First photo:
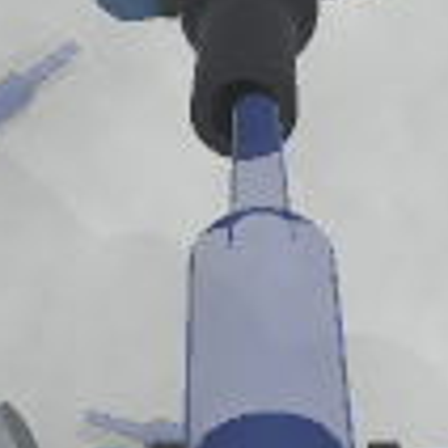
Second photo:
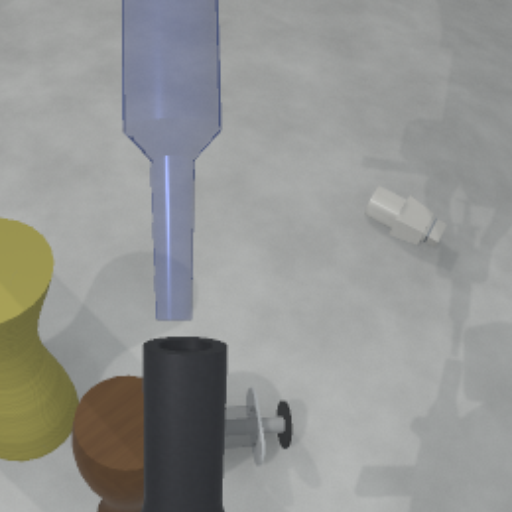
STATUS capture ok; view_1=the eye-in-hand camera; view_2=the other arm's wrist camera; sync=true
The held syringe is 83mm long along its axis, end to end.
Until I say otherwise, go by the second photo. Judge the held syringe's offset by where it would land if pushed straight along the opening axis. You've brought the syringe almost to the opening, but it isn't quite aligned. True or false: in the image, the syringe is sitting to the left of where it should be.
True

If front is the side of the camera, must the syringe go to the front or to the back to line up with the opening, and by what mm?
To the back, 0.9 mm.

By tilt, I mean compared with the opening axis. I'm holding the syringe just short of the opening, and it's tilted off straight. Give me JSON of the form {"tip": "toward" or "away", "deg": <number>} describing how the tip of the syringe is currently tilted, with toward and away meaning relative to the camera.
{"tip": "toward", "deg": 8}
